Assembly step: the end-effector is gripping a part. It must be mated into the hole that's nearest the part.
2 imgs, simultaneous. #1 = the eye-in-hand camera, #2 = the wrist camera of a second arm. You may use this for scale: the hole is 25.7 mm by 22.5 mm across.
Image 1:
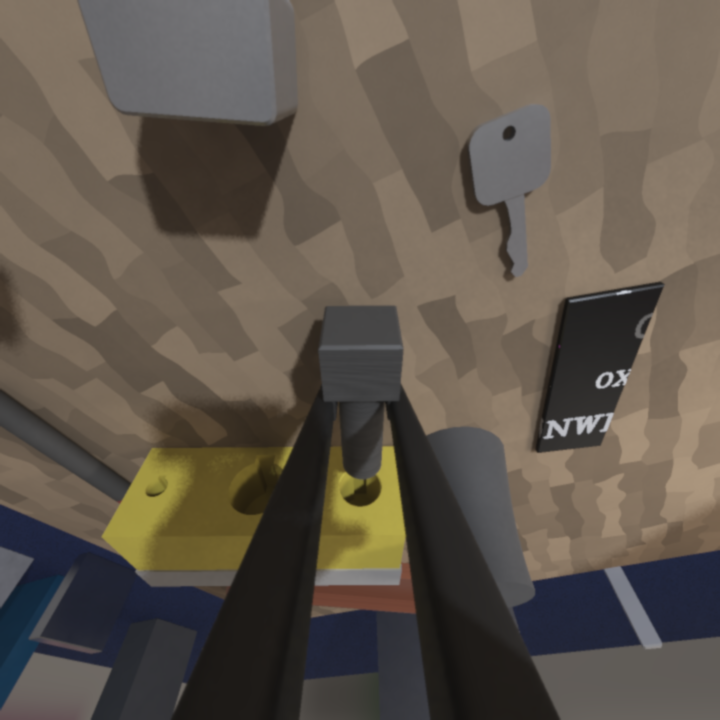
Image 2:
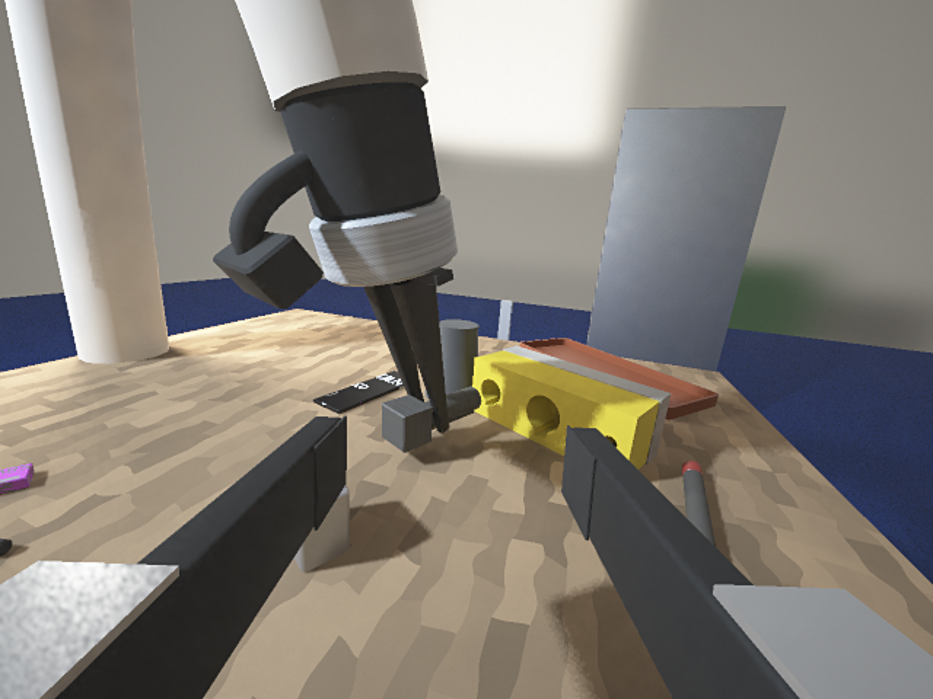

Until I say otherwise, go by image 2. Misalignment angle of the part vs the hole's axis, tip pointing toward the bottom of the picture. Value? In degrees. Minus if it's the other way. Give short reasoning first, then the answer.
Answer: Tip at (473, 397)
50 mm back along its center line: (429, 414)
If it were straight, that would be at (428, 413)
The difference has a component of 0.4 px toward the bottom of the picture
At about 1.32 px/mm, that's 0.4 / 1.32 = 0.3 mm
Its tail end leans asin(0.3 / 50) = 0° that way
So: 0
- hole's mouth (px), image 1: (360, 485)
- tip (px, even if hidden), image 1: (362, 463)
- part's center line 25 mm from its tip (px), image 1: (361, 431)
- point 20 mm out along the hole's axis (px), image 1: (359, 464)
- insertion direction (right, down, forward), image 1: [0.01, 0.78, 0.63]
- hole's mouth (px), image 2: (490, 391)
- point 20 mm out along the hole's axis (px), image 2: (475, 397)
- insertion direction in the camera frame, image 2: [0.70, -0.14, 0.70]
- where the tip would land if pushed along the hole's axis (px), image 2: (489, 392)
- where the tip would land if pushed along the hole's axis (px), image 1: (362, 484)
